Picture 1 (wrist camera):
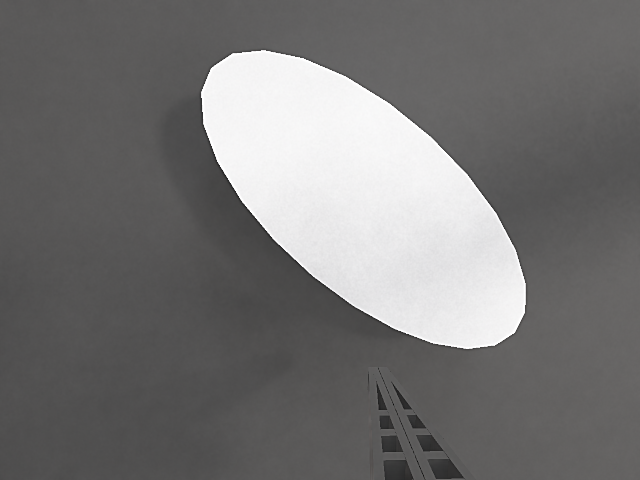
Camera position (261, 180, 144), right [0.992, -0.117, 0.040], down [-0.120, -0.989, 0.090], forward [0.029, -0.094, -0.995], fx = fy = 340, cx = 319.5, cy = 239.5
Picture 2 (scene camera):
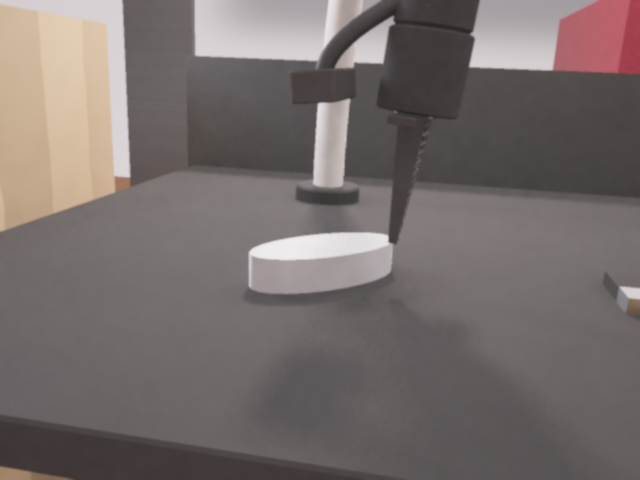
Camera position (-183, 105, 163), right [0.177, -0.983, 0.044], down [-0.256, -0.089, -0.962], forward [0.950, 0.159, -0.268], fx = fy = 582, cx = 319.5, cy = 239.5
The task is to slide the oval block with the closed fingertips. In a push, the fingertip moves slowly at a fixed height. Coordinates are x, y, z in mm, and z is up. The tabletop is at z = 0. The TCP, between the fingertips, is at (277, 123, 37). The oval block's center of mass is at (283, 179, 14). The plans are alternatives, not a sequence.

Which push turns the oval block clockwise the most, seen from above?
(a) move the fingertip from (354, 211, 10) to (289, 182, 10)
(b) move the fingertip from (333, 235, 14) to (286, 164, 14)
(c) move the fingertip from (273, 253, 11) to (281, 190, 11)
(b)

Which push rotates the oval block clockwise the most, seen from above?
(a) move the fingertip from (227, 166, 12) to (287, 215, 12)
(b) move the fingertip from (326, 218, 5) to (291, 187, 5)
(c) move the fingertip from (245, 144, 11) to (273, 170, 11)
(a)

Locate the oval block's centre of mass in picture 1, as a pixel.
(364, 207)

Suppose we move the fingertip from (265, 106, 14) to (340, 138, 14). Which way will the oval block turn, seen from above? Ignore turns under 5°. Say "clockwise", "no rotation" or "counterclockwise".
counterclockwise

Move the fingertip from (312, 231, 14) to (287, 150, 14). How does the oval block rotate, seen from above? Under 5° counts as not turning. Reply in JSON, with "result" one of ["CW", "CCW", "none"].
{"result": "CW"}

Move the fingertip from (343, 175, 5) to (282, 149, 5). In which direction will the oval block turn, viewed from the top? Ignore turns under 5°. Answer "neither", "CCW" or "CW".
CW

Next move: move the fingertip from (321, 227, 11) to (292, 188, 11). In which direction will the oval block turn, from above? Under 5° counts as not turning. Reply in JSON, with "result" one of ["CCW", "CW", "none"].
{"result": "none"}

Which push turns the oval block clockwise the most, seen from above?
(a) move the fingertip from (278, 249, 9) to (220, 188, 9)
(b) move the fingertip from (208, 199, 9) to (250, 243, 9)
(b)

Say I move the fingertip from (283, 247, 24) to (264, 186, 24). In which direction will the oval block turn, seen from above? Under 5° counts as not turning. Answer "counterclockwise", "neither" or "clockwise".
counterclockwise

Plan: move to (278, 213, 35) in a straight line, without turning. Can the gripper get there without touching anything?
Yes.

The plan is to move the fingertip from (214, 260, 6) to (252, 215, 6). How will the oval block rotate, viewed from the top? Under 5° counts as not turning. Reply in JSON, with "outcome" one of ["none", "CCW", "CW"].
{"outcome": "none"}

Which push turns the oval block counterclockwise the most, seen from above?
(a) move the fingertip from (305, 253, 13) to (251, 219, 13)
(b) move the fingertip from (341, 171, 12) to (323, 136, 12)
(a)
